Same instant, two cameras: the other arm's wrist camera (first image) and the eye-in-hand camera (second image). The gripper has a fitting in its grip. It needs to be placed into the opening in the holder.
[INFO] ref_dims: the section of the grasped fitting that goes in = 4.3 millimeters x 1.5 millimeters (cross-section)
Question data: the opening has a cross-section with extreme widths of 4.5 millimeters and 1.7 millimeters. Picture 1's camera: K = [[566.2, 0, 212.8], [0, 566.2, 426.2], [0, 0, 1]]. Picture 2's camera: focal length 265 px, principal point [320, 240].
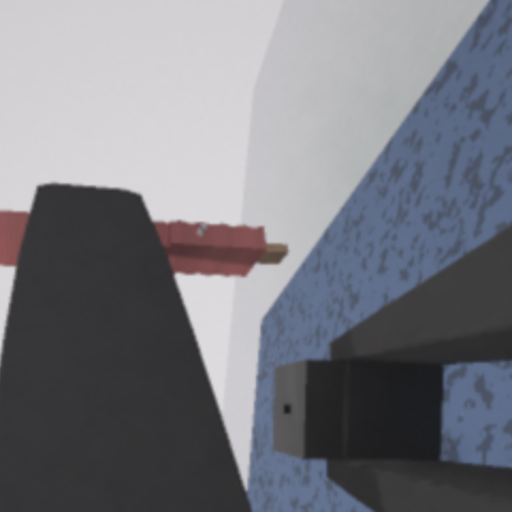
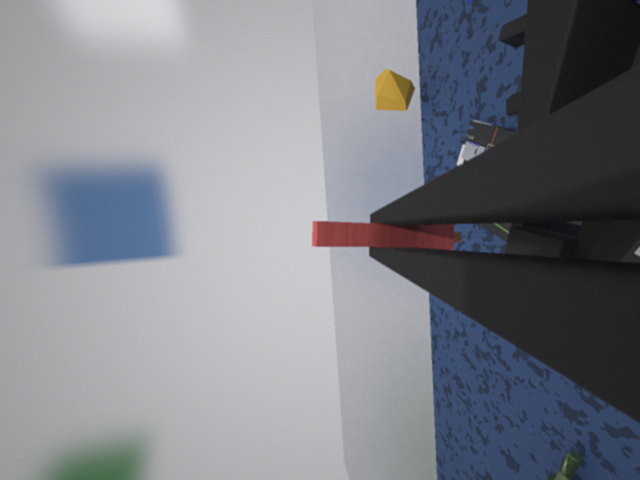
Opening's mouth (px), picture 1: [287, 409]
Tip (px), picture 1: [283, 254]
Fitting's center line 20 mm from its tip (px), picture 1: [168, 248]
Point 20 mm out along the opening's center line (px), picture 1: [172, 406]
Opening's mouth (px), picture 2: [527, 261]
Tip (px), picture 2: [459, 237]
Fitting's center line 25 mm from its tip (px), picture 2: [409, 236]
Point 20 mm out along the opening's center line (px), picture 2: [477, 271]
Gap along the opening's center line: 1.8 mm
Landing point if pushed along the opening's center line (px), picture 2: [463, 236]
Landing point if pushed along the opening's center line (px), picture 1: [293, 255]
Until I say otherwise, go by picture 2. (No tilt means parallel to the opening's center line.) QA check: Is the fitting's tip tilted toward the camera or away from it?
The tip is tilted 6.9° away from the camera.
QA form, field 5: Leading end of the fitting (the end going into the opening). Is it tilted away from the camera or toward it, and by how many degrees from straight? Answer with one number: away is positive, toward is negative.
6.9°
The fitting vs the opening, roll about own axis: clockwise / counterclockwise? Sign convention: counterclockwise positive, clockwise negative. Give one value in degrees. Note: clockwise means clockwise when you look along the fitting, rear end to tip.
14.7
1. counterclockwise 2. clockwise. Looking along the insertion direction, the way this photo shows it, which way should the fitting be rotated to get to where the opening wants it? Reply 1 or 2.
2
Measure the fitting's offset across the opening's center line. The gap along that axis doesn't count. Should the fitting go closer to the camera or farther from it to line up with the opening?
Closer
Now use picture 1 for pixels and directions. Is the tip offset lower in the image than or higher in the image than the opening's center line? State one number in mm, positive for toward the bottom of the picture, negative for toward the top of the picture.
-26.0
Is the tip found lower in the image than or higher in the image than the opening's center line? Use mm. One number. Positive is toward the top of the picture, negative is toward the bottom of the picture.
26.0
